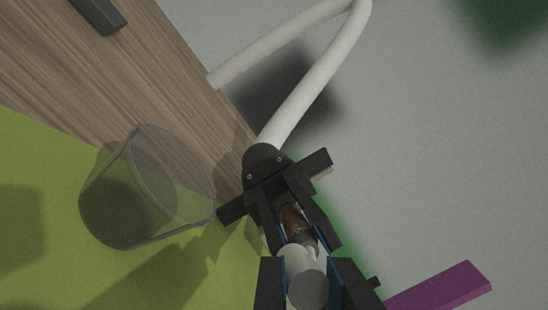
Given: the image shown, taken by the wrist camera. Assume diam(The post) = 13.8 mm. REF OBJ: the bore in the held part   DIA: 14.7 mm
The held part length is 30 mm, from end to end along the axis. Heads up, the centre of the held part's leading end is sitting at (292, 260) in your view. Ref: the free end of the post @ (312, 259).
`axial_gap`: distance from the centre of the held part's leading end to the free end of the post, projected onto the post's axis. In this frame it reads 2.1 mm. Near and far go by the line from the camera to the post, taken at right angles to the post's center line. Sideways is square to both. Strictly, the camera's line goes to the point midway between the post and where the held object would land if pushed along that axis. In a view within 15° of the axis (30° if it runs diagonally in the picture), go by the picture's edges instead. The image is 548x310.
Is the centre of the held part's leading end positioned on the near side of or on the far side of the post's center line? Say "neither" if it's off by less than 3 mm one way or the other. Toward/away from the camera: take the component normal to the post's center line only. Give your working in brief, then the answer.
Leading end at (292, 260), post at (312, 259)
Gap along the axis ≈ 2.1 mm
Pushed straight on, it lands at (291, 258)
Its miss has a component of 8.7 px to the near side
Scale that way ≈ 1.84 px/mm
Offset = 8.7 / 1.84 = 4.7 mm
=> Near side
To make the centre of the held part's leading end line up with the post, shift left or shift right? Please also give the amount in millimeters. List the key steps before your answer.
Leading end at (292, 260), post at (312, 259)
Gap along the axis ≈ 2.1 mm
Pushed straight on, it lands at (291, 258)
Its miss has a component of 19.0 px left
Scale that way ≈ 1.88 px/mm
Offset = 19.0 / 1.88 = 10.1 mm
=> Right, 10.1 mm
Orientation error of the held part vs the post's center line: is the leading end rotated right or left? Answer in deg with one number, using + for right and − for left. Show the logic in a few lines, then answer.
Leading end at (292, 260)
30 mm back along its center line: (309, 290)
If it were straight, that would be at (301, 290)
The difference has a component of 7.1 px right
At about 2.43 px/mm, that's 7.1 / 2.43 = 2.9 mm
Its tail end leans asin(2.9 / 30) = 6° that way, so its leading end points left
=> -6
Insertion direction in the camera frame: [-0.06, -0.02, 1.00]
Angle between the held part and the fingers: 10°
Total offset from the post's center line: 11.2 mm
